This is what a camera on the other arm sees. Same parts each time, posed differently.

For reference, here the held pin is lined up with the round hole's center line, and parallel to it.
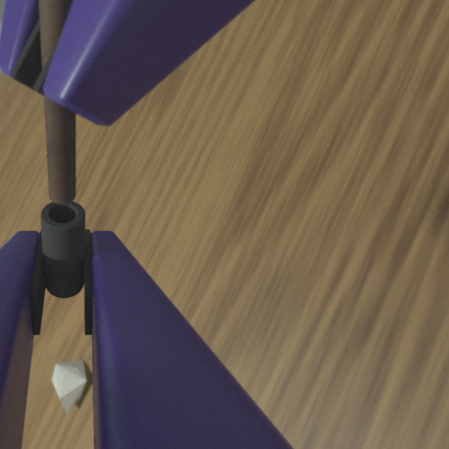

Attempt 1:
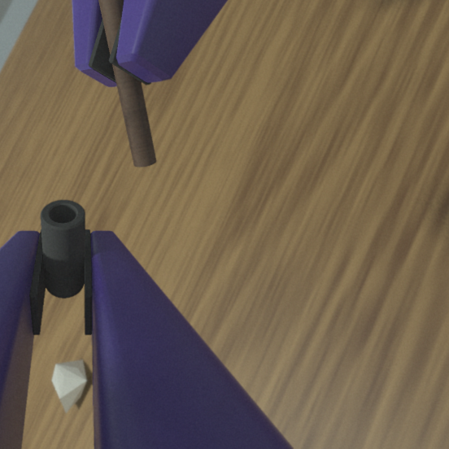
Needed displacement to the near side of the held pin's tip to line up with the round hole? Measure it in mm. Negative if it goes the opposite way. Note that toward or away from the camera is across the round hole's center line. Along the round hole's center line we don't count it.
+17.2
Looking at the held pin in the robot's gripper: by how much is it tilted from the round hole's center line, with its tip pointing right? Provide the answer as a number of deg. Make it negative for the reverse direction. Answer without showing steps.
+16

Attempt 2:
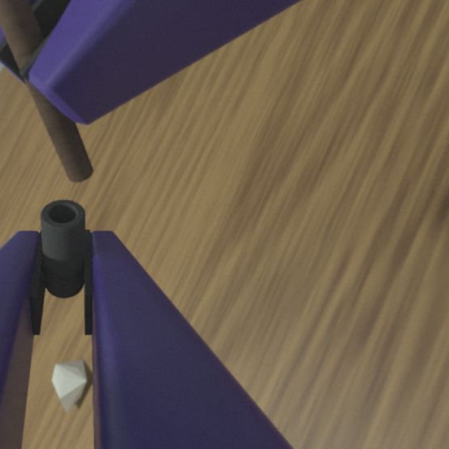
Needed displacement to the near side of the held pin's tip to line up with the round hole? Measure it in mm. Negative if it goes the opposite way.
+2.9
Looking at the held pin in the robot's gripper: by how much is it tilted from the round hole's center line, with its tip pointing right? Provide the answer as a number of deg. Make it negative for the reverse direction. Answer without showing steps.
+18

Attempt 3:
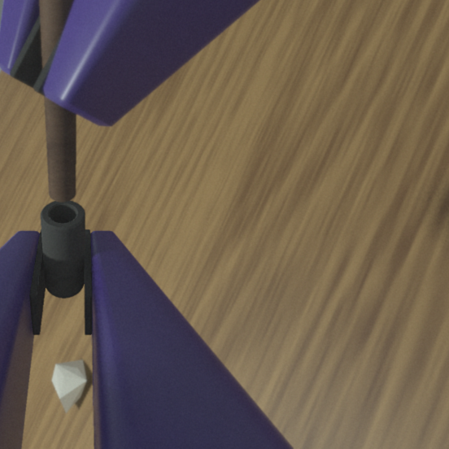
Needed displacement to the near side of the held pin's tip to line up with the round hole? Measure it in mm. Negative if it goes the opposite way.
-0.1
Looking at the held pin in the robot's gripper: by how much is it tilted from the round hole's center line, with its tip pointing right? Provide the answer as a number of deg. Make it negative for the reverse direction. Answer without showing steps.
0

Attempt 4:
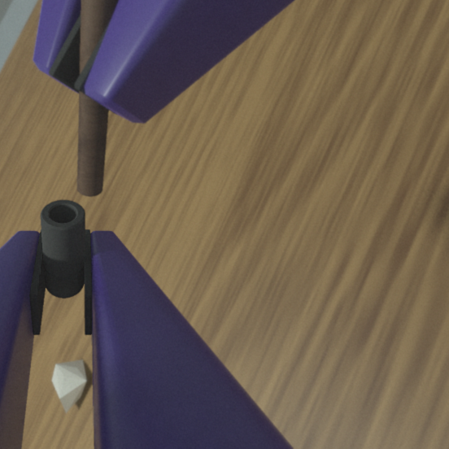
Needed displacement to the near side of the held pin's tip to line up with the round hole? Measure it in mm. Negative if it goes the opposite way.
+2.9
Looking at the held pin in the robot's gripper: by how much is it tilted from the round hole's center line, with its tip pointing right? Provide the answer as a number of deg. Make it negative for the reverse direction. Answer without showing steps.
-1

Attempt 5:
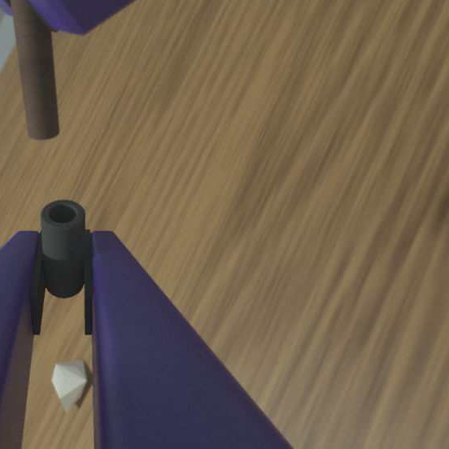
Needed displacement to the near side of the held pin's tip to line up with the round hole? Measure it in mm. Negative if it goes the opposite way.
-1.9
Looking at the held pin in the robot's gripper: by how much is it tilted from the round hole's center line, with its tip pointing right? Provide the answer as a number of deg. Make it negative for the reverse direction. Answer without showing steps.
+3

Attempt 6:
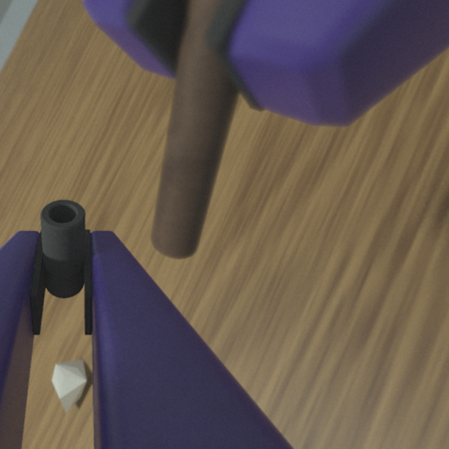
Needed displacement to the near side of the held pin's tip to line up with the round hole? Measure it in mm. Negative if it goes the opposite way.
-26.2
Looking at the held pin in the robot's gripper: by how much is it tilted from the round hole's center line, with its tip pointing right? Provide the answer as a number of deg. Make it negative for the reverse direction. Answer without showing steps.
0

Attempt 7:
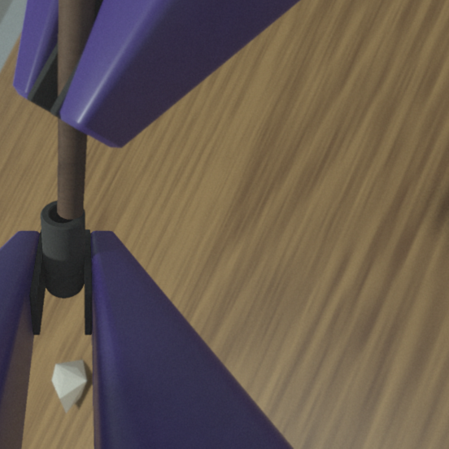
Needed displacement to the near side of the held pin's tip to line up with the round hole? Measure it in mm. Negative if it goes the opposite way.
+0.3
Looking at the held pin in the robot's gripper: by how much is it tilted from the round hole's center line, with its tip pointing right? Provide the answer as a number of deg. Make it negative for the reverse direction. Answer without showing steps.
-2
